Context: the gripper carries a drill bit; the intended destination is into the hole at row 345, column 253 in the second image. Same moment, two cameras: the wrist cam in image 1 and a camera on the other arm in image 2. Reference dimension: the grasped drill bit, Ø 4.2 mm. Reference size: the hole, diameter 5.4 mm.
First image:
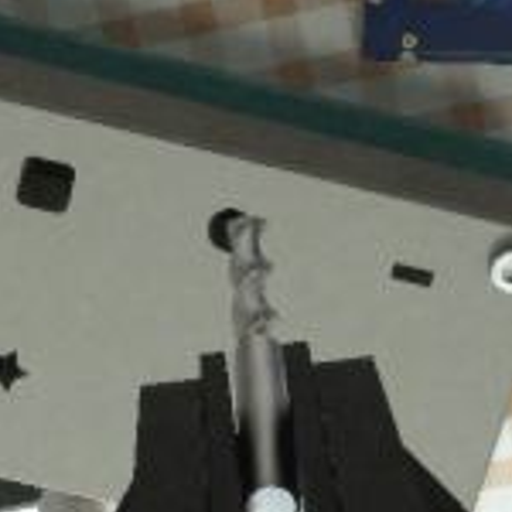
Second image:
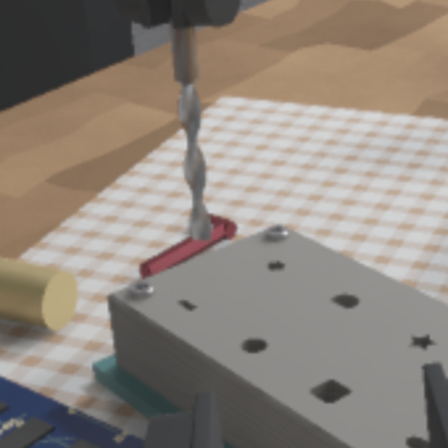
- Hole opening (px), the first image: (230, 230)
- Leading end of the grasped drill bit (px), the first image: (248, 225)
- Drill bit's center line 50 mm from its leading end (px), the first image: (269, 493)
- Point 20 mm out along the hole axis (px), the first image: (225, 292)
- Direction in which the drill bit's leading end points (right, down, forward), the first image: [-0.02, -0.39, 0.92]
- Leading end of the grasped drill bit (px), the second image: (200, 238)
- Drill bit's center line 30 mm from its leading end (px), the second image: (186, 73)
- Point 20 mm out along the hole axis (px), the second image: (247, 255)
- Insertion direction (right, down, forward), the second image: [0.04, 0.86, 0.50]
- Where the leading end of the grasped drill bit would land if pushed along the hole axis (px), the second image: (212, 365)
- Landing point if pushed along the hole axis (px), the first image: (251, 149)

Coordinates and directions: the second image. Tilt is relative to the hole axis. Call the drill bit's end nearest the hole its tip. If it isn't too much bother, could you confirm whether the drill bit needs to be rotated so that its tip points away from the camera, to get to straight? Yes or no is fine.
Yes

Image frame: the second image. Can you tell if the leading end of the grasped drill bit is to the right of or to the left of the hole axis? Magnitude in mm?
Left, 8.3 mm

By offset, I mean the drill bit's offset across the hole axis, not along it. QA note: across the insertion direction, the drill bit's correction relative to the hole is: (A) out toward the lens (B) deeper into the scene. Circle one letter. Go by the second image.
B
